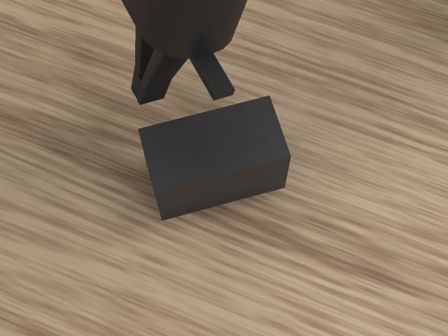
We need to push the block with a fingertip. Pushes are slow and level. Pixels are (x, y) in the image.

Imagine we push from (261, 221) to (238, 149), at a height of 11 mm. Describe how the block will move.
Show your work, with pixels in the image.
In the image, it goes mostly up.
The center of mass is at (214, 159). Projected to the push's height, it's at (214, 169).
The push's line passes right of the center of mass.
Pushing up, right of the center of mass, turns it counterclockwise.
Answer: It slides, and turns counterclockwise by about 45° (seen from above).
